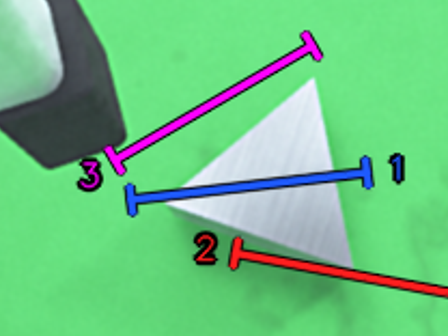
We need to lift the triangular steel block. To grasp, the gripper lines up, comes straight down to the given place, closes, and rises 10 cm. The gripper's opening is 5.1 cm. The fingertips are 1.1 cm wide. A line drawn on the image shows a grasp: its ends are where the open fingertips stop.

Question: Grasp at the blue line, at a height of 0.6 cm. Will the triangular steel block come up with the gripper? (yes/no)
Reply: yes
